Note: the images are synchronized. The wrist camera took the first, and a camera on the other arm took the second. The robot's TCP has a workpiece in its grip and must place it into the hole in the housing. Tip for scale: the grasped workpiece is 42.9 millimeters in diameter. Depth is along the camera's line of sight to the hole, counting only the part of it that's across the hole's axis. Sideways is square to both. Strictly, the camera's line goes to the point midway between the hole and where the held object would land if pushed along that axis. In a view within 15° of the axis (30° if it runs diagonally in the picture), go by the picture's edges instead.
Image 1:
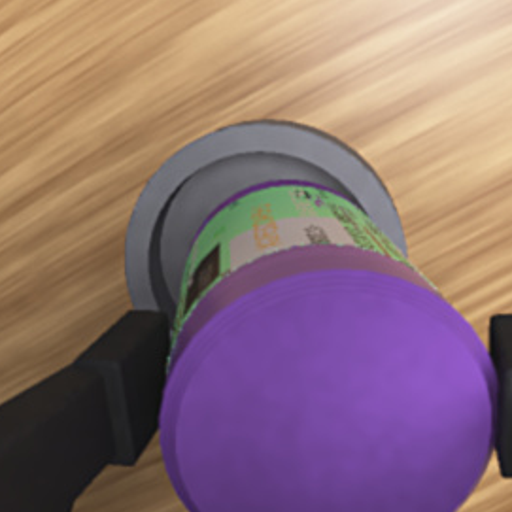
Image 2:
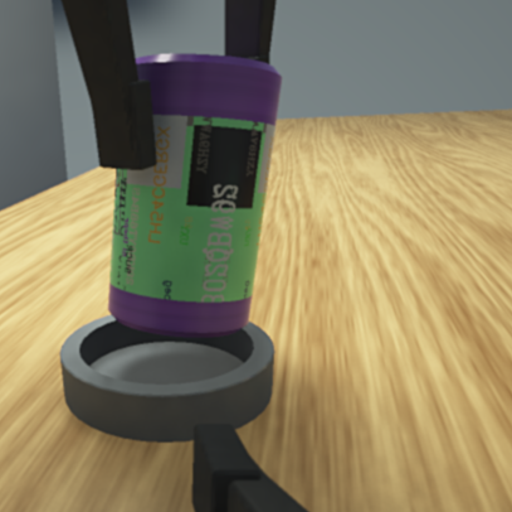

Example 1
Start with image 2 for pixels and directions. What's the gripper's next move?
Swing the workpiece's rear end 6° left and 7° closer to the camera, pivoting on its leading end. Shift the workpiece 3.7 mm left and 4.4 mm closer to the camera. Then slide it straight in.

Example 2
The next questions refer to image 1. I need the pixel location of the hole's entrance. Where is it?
(262, 270)

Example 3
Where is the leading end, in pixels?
(286, 278)

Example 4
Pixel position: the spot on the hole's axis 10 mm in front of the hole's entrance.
(257, 284)

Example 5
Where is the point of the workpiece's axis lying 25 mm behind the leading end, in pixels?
(298, 318)

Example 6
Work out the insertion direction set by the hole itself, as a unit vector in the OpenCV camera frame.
[-0.09, -0.21, 0.97]

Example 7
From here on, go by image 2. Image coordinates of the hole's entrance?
(165, 343)

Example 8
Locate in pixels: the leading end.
(176, 319)

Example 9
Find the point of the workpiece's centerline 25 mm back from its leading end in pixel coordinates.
(185, 236)

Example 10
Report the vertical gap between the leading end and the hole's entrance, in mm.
6.1

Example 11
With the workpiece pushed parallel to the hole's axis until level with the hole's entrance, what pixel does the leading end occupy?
(177, 337)

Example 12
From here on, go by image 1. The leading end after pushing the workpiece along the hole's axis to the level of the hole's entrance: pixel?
(288, 270)

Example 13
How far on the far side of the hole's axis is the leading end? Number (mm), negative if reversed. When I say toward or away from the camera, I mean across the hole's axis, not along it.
-2.2

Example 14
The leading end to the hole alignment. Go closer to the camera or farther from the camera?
Farther

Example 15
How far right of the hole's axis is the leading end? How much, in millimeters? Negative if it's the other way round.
5.4

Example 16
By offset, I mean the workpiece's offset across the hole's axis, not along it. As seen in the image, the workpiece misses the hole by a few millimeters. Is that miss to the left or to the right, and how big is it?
To the right, 5.4 mm
